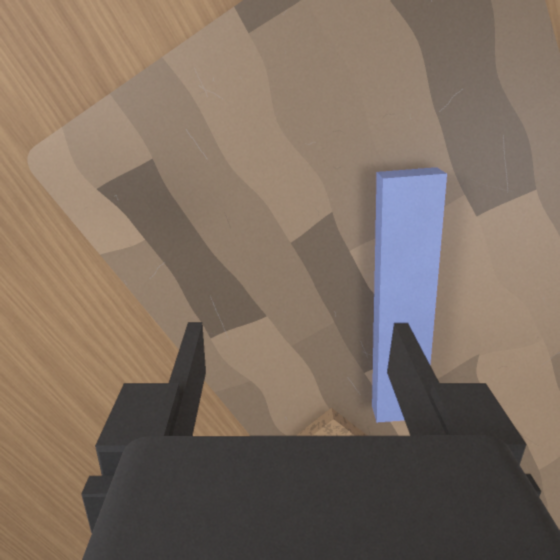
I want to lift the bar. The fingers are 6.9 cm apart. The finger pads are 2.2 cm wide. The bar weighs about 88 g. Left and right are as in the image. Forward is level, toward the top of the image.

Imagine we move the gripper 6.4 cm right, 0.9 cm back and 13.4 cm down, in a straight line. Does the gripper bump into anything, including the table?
Yes.
